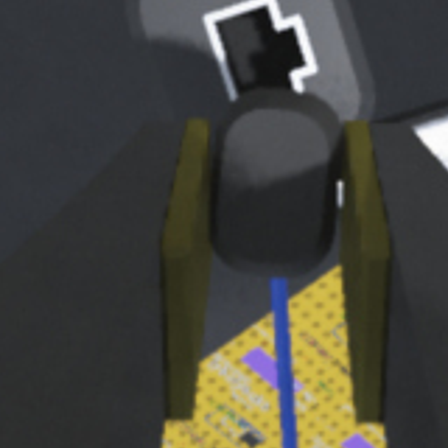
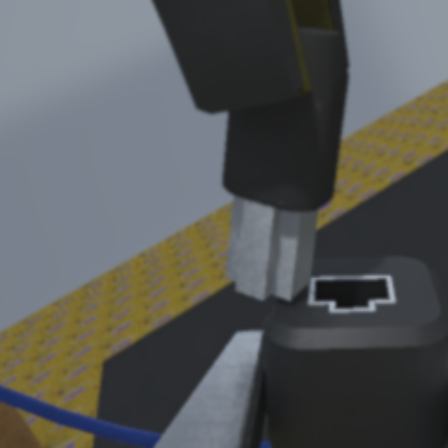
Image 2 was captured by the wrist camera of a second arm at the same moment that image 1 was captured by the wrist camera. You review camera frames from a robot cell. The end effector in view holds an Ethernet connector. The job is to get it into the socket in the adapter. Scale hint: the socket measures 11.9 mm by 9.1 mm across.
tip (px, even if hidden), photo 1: [287, 170]
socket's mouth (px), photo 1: [255, 60]
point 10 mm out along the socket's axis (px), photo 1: [253, 67]
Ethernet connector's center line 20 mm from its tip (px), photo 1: [281, 177]
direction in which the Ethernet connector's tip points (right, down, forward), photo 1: [0.07, -0.06, 1.00]
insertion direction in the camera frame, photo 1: [0.04, -0.19, 0.98]
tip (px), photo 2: [268, 281]
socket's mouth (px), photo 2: [351, 289]
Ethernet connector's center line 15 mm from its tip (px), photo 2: [277, 192]
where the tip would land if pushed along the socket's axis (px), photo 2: [268, 290]
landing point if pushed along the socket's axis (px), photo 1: [287, 167]
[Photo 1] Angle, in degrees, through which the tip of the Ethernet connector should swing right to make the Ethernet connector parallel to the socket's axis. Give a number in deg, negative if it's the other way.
-2
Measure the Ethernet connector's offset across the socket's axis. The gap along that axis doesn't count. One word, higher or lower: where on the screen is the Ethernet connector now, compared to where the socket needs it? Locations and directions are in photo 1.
lower
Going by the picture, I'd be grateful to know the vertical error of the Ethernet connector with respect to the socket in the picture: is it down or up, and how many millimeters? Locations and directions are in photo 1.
Down, 12.8 mm
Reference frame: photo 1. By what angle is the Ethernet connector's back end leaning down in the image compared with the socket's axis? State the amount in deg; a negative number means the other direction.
-8
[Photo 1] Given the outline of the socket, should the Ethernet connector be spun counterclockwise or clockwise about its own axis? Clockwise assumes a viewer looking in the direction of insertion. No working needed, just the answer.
counterclockwise
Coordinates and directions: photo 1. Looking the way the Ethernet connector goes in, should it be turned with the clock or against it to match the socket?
Against it
